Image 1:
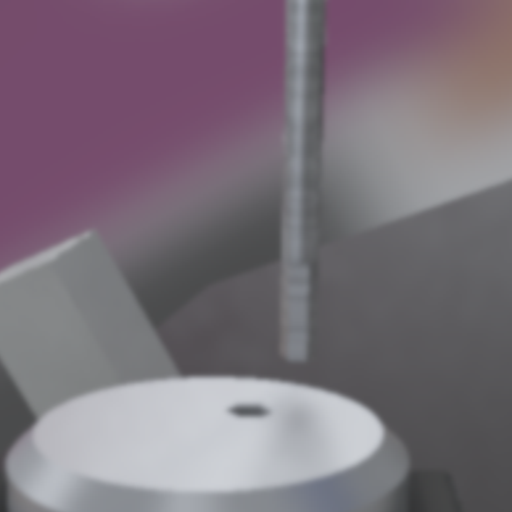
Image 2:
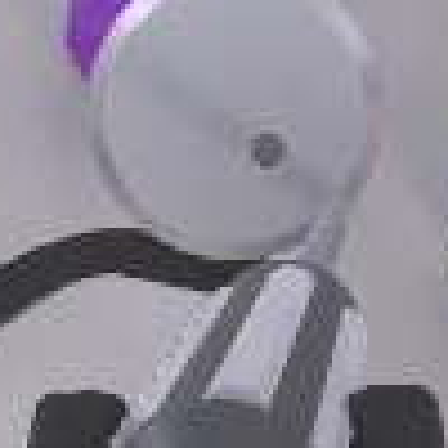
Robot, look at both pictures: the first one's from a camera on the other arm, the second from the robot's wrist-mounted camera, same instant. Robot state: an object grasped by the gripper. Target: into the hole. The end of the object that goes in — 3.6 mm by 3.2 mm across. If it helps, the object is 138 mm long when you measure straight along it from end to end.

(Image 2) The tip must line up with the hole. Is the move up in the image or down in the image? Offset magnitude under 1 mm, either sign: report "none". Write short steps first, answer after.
Tip at [337, 208], hole at [268, 151]
Gap along the axis ≈ 2.6 mm
Pushed straight in, it lands at [337, 205]
Its miss has a component of 53.7 px down in the image
Scale that way ≈ 8.55 px/mm
Offset = 53.7 / 8.55 = 6.3 mm
Final answer: Up

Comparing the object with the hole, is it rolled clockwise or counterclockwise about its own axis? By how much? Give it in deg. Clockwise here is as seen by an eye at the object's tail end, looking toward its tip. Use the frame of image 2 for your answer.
Hard to tell from this view: somewhere between 19 degrees clockwise and 15 degrees counterclockwise. A closer look or another angle would help.

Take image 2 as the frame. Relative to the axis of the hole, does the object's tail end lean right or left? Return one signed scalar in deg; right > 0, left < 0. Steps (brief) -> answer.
Tip at [337, 208]
50 mm back along its center line: [313, 268]
If it were straight, that would be at [337, 268]
The difference has a component of 23.8 px left
At about 11.16 px/mm, that's 23.8 / 11.16 = 2.1 mm
Its tail end leans asin(2.1 / 50) = 2° that way, so its tip points right
Final answer: -2

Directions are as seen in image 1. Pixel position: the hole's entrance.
[250, 410]

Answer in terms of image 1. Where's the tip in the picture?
[298, 357]

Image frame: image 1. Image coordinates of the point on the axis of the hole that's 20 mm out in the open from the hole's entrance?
[250, 195]

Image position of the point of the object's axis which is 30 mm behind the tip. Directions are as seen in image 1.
[305, 50]

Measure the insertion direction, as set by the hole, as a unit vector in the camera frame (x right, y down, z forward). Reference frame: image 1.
[0.00, 0.98, 0.22]

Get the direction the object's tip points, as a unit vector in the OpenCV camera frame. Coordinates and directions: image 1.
[-0.01, 0.96, 0.26]

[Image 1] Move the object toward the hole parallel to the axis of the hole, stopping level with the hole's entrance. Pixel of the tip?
[298, 382]

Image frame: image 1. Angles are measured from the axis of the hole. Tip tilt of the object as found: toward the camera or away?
As found, the tip is tilted 2° away from the camera.

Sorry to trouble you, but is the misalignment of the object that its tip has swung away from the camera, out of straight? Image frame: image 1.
Yes
